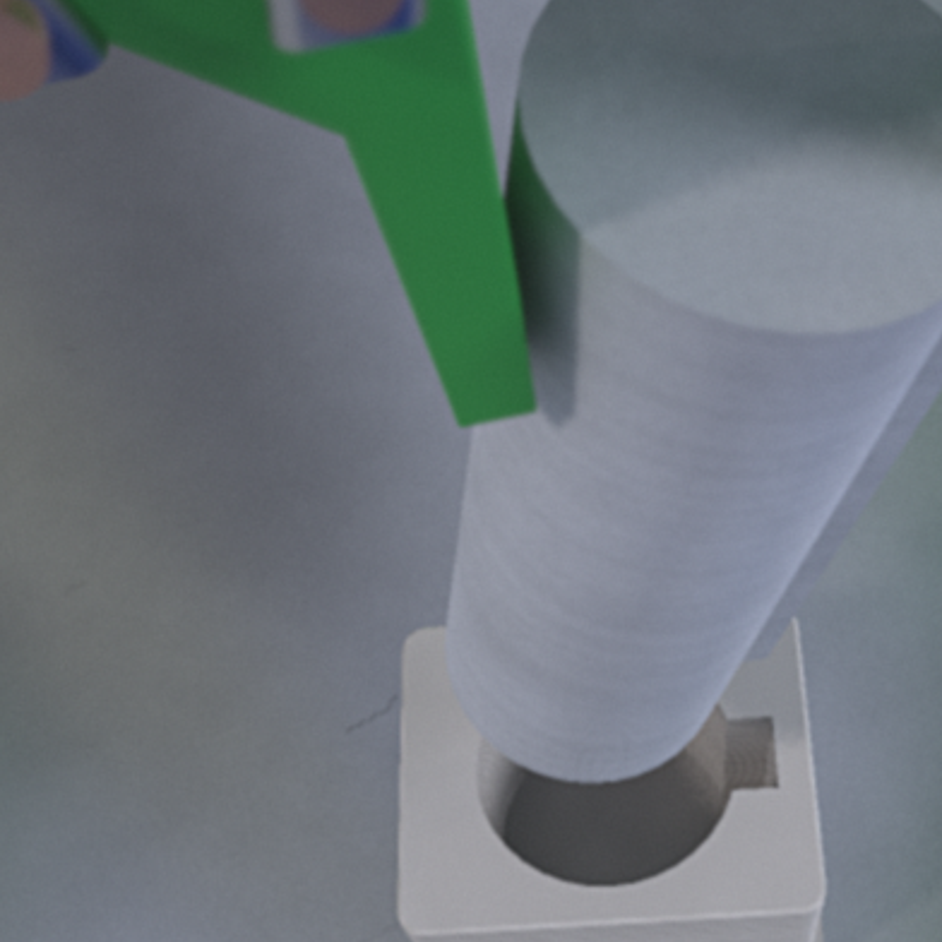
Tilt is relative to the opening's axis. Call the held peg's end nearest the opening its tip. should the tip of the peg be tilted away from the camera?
no
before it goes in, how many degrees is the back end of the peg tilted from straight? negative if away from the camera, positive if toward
+5°
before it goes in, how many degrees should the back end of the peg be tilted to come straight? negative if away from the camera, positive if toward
-5°
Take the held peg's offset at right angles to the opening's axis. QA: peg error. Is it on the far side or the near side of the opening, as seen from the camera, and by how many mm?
Far side, 3.8 mm
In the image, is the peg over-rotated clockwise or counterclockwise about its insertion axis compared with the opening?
counterclockwise
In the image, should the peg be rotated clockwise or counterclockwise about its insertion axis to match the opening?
clockwise
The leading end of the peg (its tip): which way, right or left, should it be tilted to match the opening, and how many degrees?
Right, 12°
